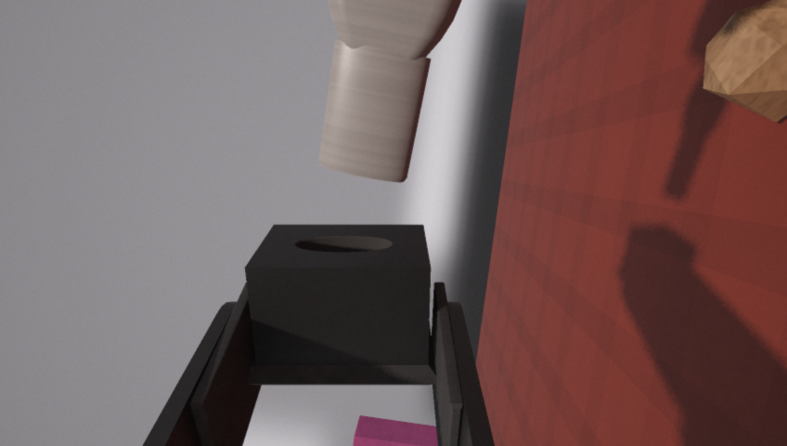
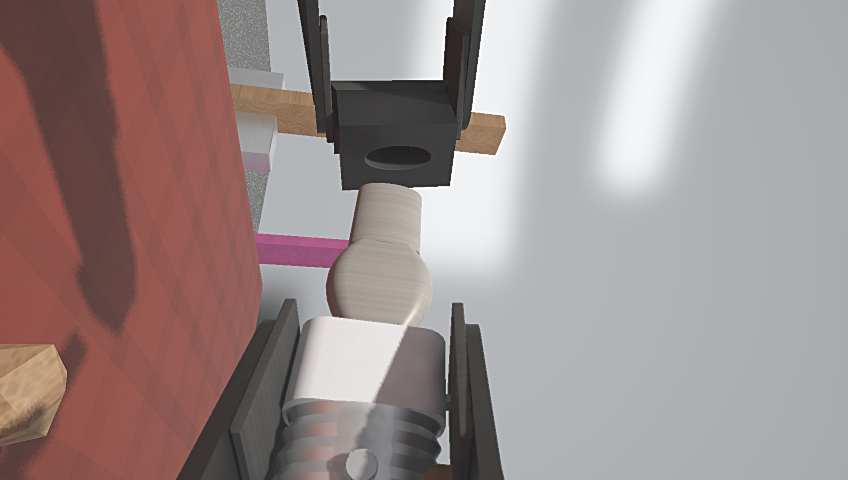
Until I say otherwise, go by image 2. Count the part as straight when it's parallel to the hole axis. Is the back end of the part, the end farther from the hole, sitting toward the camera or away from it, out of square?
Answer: Toward the camera
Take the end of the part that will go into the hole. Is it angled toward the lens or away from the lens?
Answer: Away from the lens
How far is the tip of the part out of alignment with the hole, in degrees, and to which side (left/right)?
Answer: 10.5 degrees, right
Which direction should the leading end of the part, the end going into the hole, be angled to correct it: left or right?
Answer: left
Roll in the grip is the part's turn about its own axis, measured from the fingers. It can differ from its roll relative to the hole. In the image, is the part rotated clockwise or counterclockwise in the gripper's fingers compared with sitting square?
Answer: clockwise
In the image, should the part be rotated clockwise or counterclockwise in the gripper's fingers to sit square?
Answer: counterclockwise
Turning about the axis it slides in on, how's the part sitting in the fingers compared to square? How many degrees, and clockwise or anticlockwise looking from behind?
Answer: 8.9 degrees clockwise
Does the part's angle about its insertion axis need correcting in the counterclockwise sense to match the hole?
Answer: Yes.
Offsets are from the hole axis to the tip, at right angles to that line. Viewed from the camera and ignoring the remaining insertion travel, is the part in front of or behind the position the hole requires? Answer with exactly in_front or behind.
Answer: behind
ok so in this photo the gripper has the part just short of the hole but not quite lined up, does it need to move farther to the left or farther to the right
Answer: farther to the right
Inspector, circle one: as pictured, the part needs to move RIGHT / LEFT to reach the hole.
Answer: Right
